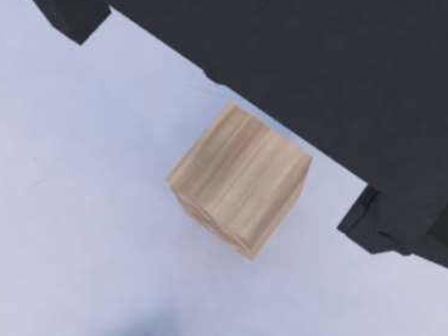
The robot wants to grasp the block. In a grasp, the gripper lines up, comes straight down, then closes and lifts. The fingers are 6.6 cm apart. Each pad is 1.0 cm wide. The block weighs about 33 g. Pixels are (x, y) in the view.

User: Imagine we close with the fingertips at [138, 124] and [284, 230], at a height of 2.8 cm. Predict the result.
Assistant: It's held firmly, and lifts cleanly.
